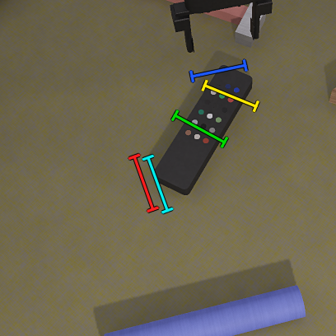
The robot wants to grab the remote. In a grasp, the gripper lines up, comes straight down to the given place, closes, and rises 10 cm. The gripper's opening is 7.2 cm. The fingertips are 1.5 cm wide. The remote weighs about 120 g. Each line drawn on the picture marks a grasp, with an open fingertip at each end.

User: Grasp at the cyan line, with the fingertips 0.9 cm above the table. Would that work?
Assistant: No.
